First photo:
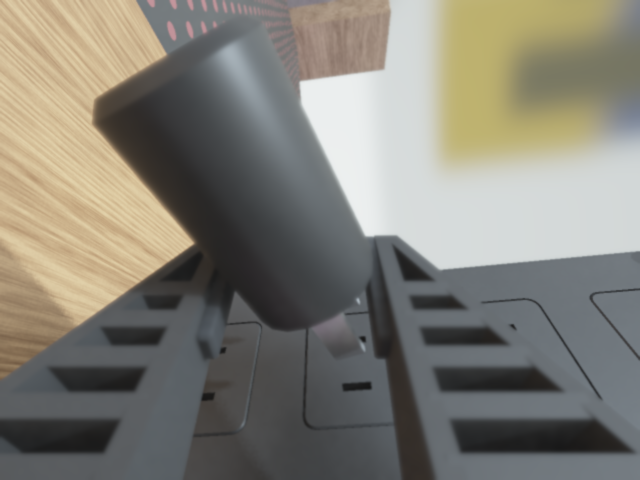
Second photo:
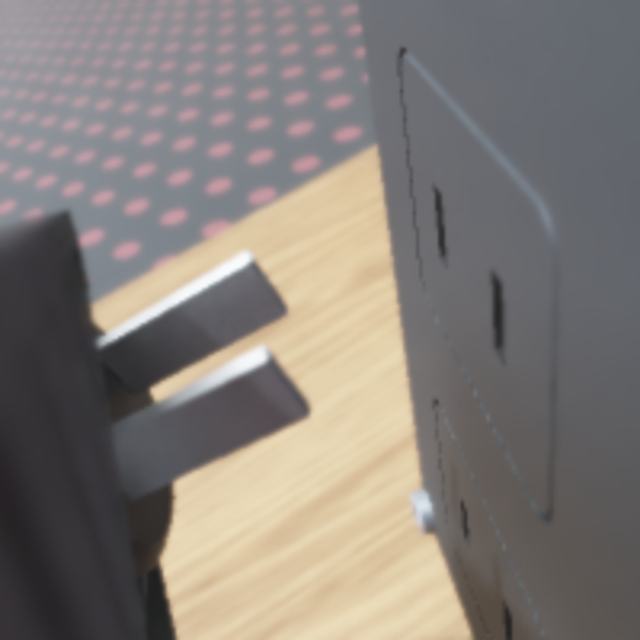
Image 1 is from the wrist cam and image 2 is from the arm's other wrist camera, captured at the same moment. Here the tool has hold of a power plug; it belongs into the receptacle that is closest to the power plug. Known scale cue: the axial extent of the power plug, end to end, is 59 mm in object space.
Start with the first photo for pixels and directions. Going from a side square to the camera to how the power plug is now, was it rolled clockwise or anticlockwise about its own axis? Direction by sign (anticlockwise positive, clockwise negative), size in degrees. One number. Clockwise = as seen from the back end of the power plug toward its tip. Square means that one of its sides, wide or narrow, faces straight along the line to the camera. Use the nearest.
-23
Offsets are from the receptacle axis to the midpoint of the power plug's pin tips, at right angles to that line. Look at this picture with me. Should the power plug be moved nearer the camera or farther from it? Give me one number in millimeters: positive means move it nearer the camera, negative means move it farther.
-0.9 mm
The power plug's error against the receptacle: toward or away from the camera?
Toward
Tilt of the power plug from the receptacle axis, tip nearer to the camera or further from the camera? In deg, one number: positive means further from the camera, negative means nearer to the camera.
-1
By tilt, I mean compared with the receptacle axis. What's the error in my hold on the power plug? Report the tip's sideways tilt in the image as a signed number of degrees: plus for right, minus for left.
18°
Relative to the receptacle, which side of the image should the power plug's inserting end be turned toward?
Left
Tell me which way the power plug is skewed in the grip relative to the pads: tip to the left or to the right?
Right
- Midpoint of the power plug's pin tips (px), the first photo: (349, 329)
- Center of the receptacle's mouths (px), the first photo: (354, 361)
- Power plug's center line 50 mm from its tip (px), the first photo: (213, 120)
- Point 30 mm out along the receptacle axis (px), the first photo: (343, 272)
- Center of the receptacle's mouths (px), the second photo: (466, 268)
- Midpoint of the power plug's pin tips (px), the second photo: (280, 327)
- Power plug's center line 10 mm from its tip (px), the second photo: (171, 385)
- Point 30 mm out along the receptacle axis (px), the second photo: (79, 367)
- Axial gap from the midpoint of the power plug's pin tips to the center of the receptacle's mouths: 13.7 mm
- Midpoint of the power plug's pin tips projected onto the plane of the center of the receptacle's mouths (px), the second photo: (471, 279)
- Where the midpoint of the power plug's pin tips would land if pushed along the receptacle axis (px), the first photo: (353, 365)
